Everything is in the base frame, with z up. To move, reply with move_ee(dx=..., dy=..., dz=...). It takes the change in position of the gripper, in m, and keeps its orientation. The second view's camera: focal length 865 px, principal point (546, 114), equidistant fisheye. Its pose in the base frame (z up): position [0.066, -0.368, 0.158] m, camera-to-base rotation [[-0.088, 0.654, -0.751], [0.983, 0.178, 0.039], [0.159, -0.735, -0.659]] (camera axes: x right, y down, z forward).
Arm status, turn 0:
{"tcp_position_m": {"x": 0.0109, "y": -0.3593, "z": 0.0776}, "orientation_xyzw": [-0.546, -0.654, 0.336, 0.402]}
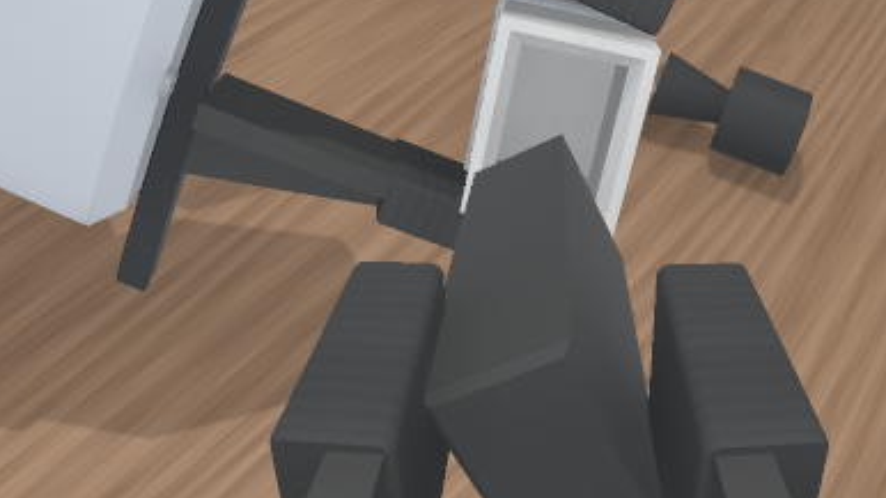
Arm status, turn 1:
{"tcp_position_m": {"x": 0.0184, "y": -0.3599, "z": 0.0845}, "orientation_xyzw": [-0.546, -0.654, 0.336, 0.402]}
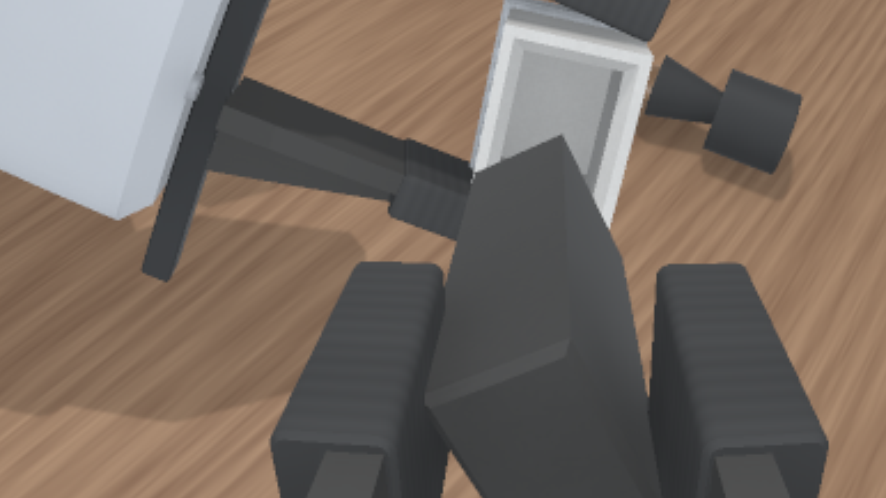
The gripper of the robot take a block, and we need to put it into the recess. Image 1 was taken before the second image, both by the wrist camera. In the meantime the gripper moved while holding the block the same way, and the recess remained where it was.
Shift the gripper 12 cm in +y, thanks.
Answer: move_ee(dx=0.0000, dy=0.1200, dz=0.0000)

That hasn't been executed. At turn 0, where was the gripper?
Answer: {"x": 0.0109, "y": -0.3593, "z": 0.0776}

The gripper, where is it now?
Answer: {"x": 0.0184, "y": -0.3599, "z": 0.0845}
